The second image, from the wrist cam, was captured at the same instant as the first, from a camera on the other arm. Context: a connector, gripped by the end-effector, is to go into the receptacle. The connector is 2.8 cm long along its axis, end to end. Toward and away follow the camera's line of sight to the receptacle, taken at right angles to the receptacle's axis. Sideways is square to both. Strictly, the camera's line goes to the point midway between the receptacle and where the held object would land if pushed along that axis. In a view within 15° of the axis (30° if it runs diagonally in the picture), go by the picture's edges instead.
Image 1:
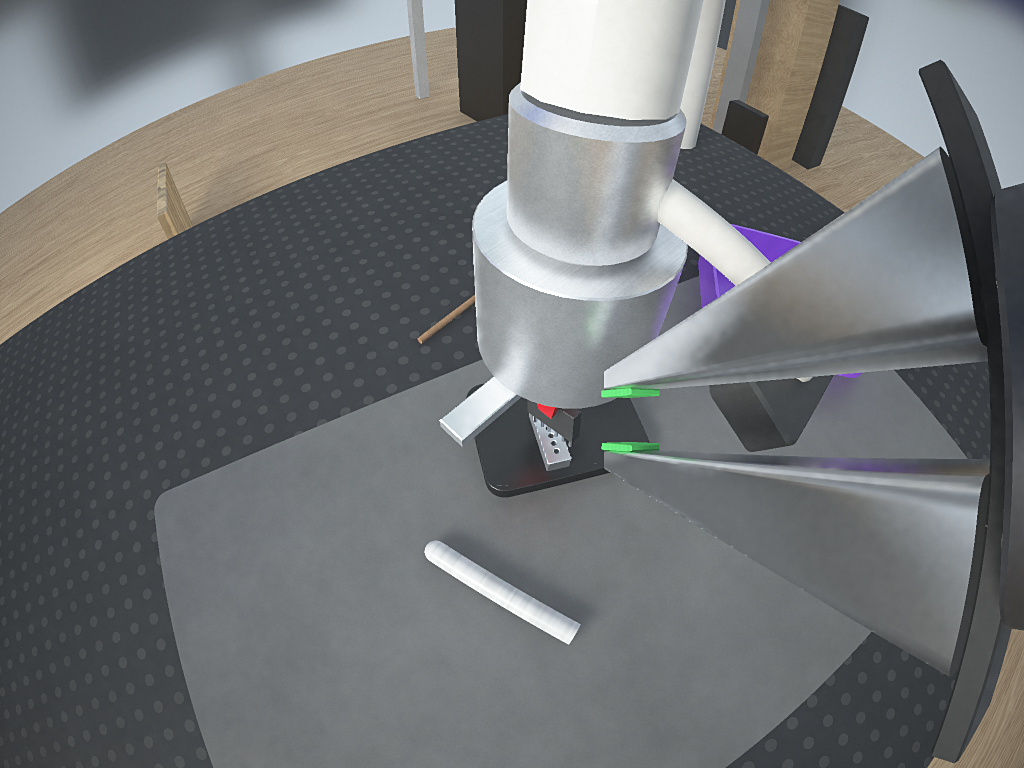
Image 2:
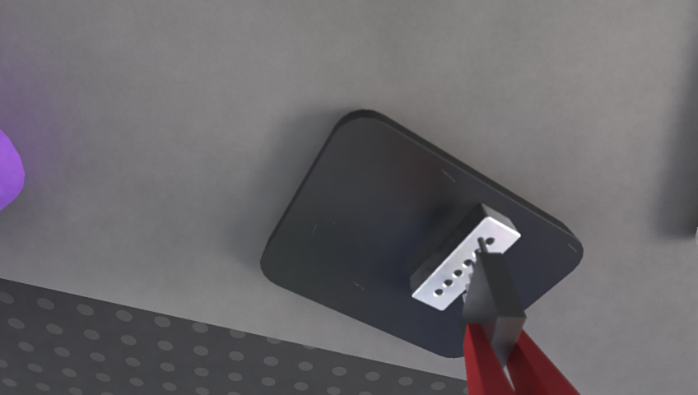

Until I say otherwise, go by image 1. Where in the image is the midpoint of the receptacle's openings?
(549, 431)
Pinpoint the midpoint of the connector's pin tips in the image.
(552, 433)
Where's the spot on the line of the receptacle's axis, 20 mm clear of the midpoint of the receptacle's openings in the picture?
(552, 411)
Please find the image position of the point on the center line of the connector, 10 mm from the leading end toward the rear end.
(553, 421)
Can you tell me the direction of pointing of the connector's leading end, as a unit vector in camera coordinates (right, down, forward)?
[0.05, 0.68, 0.73]
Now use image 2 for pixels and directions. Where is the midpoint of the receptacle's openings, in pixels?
(463, 268)
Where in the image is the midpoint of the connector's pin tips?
(472, 269)
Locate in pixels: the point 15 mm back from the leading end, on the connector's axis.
(484, 310)
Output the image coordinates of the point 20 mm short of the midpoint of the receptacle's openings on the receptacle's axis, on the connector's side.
(481, 317)
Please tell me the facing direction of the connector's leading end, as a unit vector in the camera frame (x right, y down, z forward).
[0.07, -0.59, 0.80]
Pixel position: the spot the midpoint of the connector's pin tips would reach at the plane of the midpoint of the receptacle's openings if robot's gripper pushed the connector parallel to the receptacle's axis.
(469, 261)
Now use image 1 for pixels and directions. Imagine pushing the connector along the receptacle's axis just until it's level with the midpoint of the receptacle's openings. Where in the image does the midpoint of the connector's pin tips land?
(552, 436)
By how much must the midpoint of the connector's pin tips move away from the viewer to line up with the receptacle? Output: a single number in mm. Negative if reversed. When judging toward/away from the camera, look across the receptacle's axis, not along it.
3.0
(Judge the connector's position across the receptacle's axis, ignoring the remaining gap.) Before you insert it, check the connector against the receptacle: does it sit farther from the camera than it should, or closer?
Closer
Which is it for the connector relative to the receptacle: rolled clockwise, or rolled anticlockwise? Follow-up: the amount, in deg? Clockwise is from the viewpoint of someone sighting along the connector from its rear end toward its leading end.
31.6° anticlockwise
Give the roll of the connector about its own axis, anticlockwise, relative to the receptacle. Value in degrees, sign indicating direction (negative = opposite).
31.6
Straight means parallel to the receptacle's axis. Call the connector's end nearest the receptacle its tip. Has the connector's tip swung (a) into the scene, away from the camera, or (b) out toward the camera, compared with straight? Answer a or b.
b
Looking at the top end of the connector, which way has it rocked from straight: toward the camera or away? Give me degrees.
Away from the camera, 5.7°
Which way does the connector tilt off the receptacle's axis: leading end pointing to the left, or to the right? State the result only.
right
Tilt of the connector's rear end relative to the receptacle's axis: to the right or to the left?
left
